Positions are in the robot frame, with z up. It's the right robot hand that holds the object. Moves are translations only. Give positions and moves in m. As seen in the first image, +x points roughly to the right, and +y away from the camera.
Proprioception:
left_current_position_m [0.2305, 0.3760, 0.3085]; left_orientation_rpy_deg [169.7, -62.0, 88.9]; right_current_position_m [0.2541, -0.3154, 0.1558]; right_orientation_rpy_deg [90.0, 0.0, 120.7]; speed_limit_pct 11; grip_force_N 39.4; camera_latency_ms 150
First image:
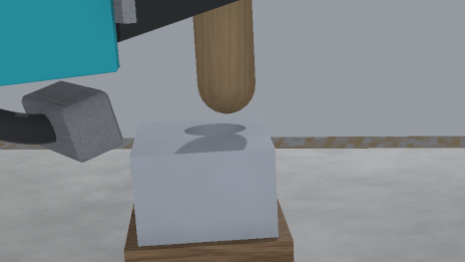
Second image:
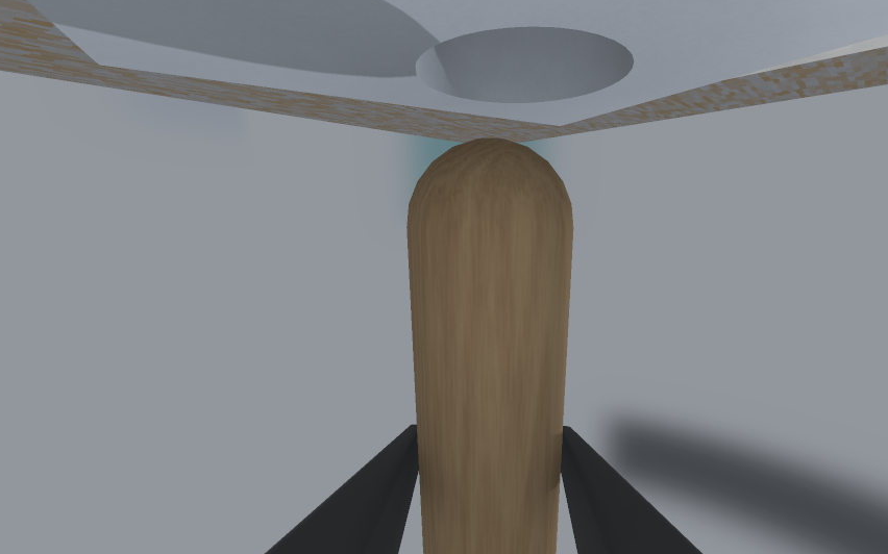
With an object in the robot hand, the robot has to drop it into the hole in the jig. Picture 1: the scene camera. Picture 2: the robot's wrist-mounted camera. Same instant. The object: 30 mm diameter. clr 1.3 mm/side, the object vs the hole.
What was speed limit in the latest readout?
11%
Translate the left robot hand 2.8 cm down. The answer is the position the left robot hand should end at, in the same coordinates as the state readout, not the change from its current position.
[0.2305, 0.3760, 0.2805]
